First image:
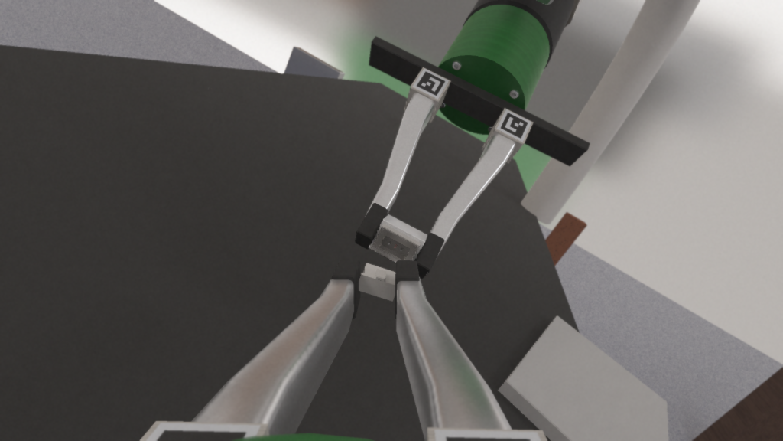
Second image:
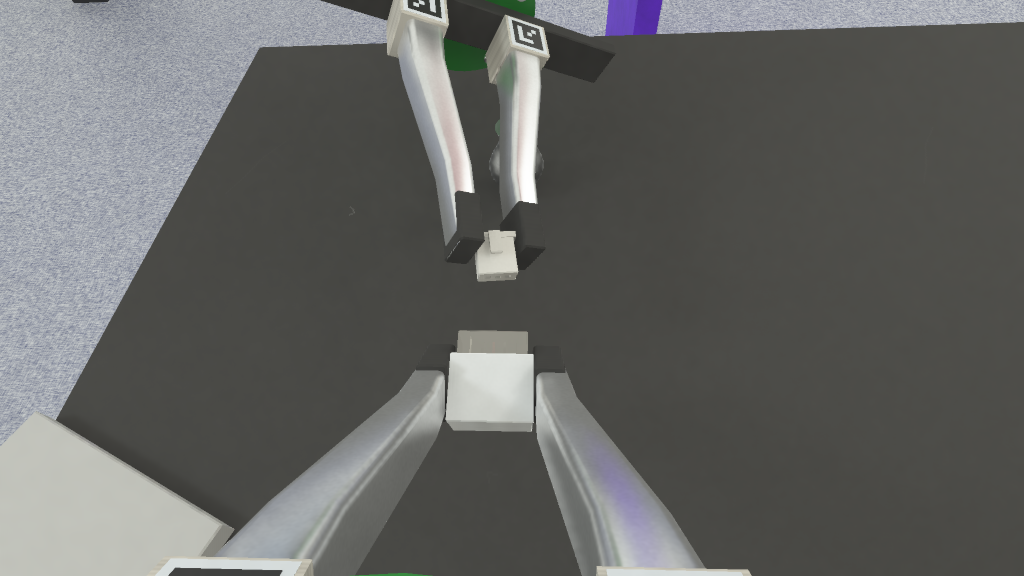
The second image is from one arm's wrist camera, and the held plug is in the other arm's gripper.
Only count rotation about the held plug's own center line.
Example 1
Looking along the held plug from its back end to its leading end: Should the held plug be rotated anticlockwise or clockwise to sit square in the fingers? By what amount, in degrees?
anticlockwise, 17.6°
